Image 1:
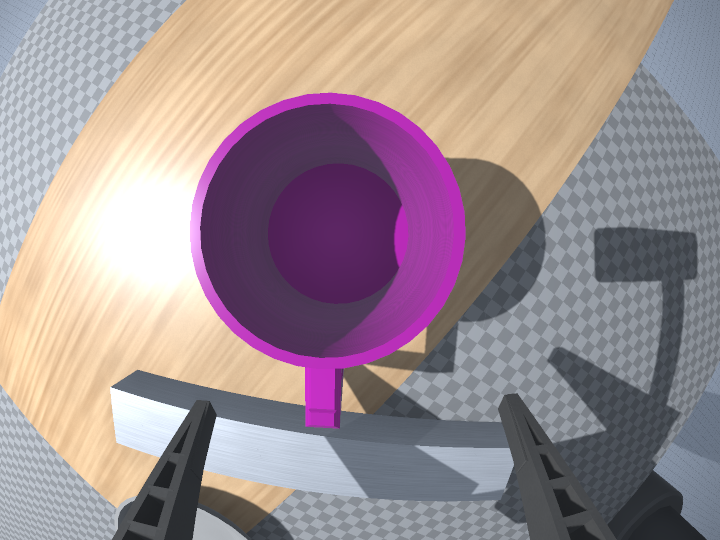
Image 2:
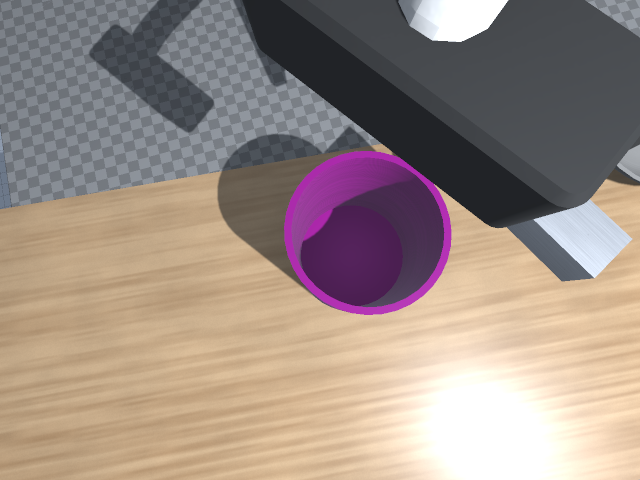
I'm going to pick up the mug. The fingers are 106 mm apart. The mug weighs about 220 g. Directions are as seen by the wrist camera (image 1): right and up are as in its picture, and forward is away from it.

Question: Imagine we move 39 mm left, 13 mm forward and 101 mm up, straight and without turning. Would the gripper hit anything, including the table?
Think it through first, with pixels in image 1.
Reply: Path of the gripper's tip: [357, 411] to [258, 140]
Height above the table: 74 mm to 51 mm
After 66 mm, a finger hits the mug at [439, 226].
Answer: Yes

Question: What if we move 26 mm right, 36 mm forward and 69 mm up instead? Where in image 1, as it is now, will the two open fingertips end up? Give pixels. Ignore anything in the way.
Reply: [296, 228] and [527, 227]

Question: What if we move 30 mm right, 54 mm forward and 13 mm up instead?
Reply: [310, 347] and [517, 338]
